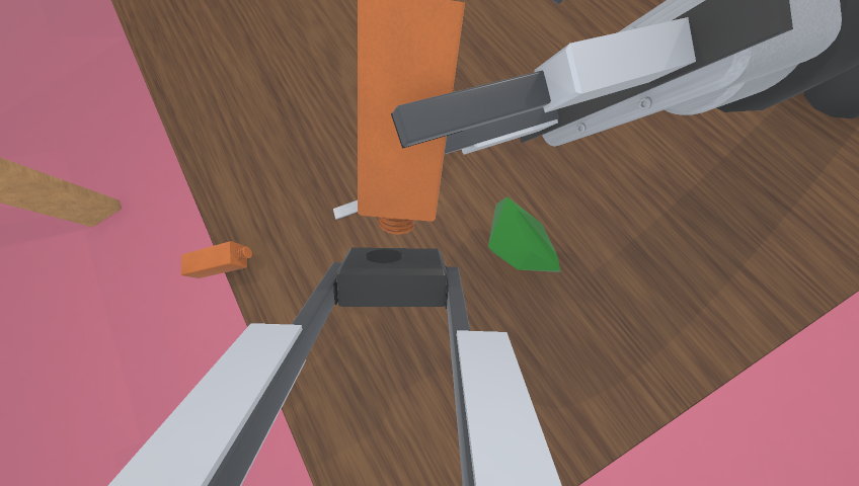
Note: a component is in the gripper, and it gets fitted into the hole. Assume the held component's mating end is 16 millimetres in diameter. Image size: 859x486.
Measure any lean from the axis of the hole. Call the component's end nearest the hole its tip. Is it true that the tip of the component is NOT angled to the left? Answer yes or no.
no

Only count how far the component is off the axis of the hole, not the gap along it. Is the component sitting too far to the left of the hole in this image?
No

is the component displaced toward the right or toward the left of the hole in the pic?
toward the right

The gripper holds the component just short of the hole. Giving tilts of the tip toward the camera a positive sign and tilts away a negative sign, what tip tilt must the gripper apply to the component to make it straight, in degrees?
+18.5°

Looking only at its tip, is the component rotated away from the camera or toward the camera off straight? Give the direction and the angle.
Away from the camera, 18.5°
